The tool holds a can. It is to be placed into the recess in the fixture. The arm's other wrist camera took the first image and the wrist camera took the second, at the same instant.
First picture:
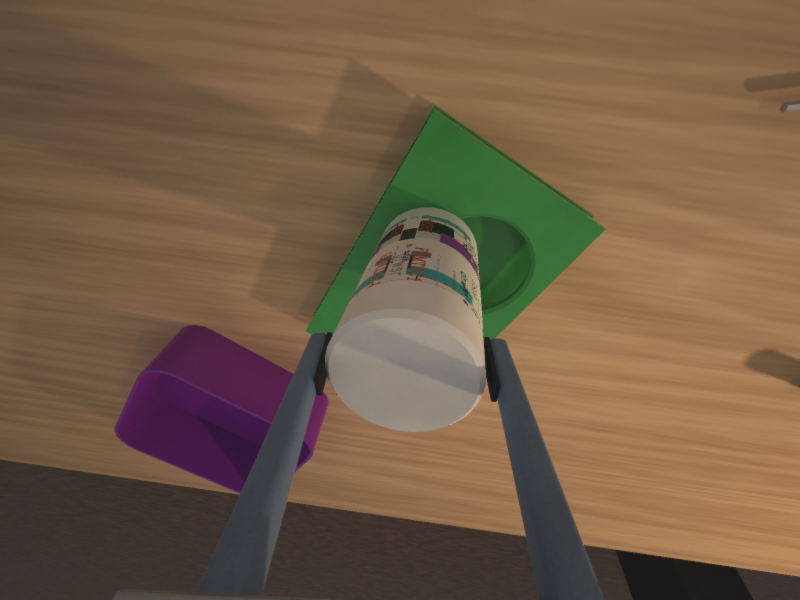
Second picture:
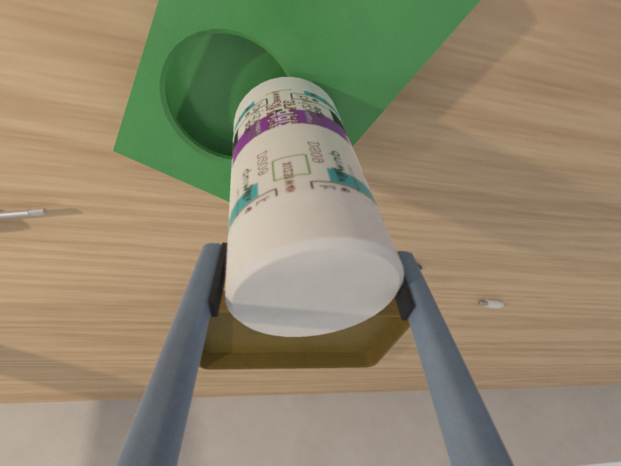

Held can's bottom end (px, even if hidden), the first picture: (427, 253)
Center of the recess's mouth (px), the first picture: (475, 268)
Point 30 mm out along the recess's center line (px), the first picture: (480, 297)
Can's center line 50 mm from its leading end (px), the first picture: (418, 299)
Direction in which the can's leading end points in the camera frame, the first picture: [0.15, -0.52, 0.84]
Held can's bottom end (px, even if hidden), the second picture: (287, 130)
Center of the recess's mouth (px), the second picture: (231, 107)
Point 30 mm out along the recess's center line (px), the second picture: (225, 136)
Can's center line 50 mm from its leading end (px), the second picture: (298, 190)
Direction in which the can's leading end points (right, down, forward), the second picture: [-0.14, -0.74, 0.66]
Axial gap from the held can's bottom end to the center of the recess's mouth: 2.0 mm
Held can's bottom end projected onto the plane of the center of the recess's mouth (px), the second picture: (287, 128)
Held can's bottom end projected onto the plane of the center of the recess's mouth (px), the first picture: (427, 252)
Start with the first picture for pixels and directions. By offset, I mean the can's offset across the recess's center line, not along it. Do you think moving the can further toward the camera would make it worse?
Yes
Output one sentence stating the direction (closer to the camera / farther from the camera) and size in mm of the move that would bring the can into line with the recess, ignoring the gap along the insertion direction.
Move it 13.2 mm farther from the camera.
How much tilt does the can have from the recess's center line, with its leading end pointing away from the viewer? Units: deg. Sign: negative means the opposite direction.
3
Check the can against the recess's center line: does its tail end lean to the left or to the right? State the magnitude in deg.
Left, 3 degrees
